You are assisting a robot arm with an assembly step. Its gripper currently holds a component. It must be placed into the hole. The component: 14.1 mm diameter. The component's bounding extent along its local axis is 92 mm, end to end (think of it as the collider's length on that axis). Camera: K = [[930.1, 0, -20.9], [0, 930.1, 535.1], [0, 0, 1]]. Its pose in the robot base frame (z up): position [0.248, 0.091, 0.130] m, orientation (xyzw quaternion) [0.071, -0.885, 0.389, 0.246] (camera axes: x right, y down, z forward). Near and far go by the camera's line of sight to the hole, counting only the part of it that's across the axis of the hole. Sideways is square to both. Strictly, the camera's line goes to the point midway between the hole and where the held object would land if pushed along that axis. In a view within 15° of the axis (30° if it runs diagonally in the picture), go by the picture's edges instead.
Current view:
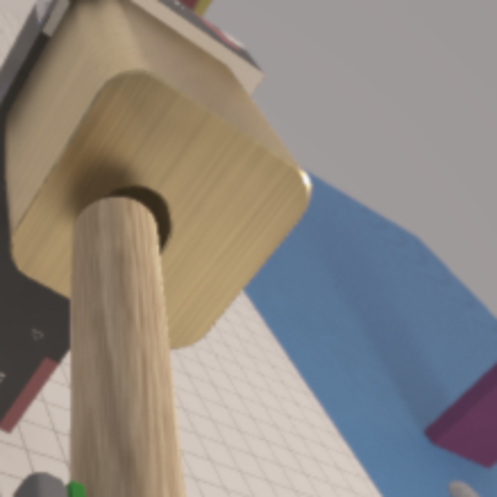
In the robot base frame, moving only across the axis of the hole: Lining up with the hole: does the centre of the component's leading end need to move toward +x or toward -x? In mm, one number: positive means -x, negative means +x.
4.3
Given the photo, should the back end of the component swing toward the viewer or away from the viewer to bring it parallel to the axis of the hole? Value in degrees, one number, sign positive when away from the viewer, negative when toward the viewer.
-5
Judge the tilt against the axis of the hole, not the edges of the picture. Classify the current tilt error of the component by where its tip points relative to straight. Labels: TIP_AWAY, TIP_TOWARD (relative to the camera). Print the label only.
TIP_TOWARD
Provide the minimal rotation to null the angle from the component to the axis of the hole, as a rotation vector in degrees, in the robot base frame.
[8, -1, 0]
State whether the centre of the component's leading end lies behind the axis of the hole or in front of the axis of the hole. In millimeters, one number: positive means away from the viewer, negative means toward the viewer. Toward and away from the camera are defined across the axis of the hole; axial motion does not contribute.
-3.3
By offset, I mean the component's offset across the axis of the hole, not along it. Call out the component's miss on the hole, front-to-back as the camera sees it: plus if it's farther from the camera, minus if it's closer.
-3.3 mm
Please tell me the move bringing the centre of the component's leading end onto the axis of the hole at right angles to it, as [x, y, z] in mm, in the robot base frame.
[-4.3, 0.3, -0.1]
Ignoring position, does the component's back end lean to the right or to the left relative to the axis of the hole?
left
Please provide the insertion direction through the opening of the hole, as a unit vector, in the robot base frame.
[-0.07, -1.00, 0.00]
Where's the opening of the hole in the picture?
[128, 229]
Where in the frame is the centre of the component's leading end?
[113, 236]
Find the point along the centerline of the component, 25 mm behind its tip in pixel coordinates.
[118, 325]
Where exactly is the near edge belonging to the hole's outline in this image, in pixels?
[117, 190]
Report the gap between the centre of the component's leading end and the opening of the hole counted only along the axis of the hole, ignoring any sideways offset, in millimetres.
7.9
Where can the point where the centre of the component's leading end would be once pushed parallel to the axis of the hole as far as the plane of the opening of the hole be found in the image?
[108, 217]
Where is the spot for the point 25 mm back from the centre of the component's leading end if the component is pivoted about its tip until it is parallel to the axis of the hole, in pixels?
[132, 308]
